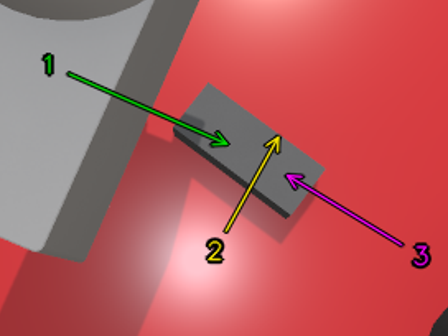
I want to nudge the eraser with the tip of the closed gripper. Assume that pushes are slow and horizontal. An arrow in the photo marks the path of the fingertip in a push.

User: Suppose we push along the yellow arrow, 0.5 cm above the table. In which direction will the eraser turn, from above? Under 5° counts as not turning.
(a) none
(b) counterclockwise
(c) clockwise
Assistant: b
